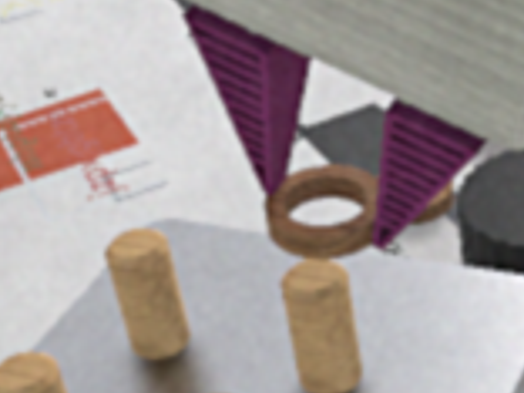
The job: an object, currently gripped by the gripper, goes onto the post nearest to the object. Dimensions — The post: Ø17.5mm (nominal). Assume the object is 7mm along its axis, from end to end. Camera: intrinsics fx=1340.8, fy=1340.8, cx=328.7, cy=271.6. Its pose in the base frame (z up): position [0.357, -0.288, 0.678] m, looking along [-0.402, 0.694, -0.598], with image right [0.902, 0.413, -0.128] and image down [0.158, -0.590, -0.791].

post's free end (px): (313, 273)
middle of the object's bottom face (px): (327, 223)
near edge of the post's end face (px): (315, 289)
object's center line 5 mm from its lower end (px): (325, 205)
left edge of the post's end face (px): (287, 278)
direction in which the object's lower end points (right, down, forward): [0.07, 0.78, 0.62]
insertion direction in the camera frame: [0.13, 0.79, 0.60]
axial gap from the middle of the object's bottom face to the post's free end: 21.7 mm
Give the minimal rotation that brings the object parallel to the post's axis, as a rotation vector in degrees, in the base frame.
[0, -4, 0]
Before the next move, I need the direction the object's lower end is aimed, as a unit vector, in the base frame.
[-0.06, 0.00, -1.00]
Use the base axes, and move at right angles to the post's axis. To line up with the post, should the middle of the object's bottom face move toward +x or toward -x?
-x
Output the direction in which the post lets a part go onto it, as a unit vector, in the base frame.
[0.00, 0.00, -1.00]
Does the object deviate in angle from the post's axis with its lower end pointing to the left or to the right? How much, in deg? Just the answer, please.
3° left
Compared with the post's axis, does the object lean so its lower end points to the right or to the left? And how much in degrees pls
3° left
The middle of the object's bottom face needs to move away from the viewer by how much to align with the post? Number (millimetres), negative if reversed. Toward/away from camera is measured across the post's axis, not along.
10.2
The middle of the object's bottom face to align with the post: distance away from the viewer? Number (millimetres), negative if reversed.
10.2
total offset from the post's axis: 11.5 mm
